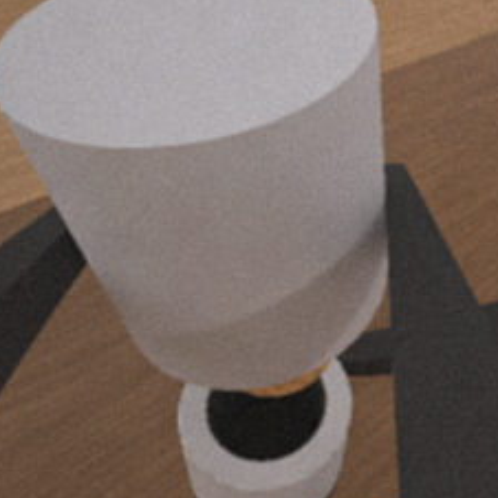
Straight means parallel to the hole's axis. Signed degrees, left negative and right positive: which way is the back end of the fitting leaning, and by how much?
-9°

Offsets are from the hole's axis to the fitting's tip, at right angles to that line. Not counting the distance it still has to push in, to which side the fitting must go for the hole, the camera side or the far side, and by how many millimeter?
To the camera side, 3 mm.

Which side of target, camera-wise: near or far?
Far.

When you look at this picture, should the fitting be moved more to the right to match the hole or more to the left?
left

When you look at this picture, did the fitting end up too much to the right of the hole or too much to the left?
right

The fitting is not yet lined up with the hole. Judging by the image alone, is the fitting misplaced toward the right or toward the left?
Toward the right
